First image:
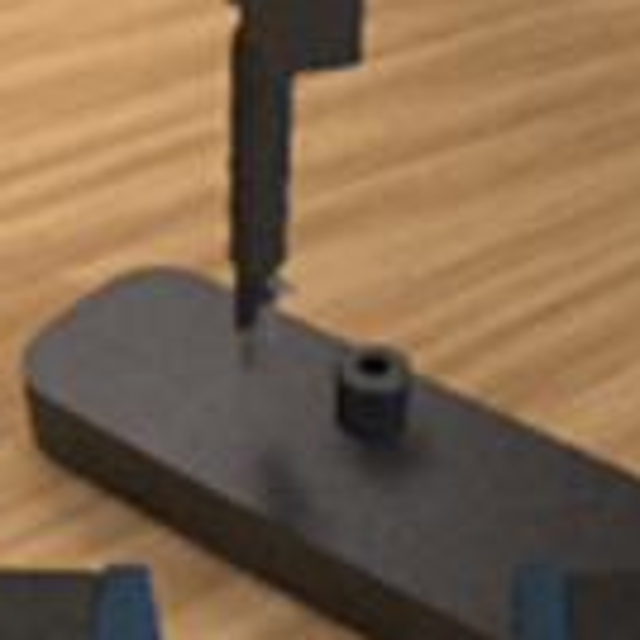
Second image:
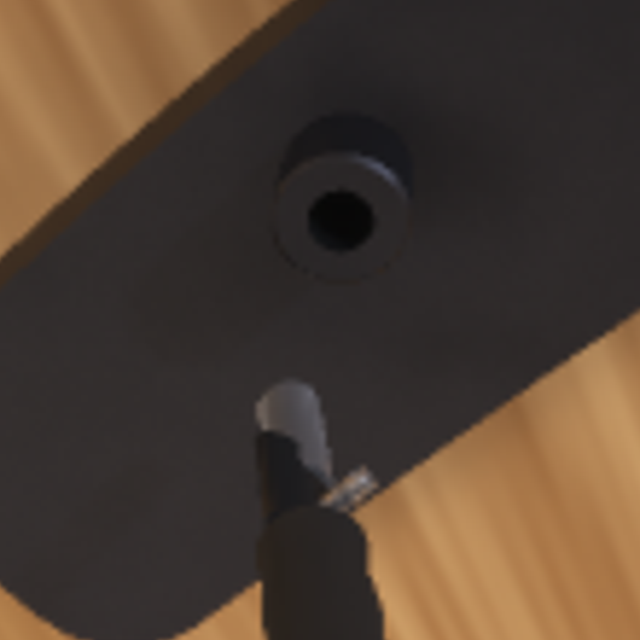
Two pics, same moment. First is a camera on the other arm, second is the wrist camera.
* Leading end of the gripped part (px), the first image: [255, 359]
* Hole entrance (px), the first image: [373, 365]
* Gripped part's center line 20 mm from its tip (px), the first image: [257, 248]
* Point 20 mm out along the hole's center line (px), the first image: [380, 240]
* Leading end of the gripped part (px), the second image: [289, 406]
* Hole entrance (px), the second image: [340, 221]
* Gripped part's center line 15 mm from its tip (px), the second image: [306, 517]
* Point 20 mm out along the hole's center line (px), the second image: [325, 352]
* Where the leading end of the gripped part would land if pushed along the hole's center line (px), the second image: [289, 403]
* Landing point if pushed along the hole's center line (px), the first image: [255, 361]
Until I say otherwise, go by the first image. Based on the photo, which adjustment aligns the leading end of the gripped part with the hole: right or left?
Right
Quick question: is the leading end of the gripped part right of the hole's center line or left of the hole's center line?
Left
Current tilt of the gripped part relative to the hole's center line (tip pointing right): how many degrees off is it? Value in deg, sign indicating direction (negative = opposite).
-1.8
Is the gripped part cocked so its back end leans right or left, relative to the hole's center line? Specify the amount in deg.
1.8° right
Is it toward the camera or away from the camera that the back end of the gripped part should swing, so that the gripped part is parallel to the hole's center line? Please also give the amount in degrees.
8.2° away
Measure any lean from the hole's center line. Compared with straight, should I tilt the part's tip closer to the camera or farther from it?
Closer to the camera.
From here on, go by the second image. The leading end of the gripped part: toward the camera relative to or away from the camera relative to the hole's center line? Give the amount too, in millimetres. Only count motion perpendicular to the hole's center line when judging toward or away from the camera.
15.2 mm away
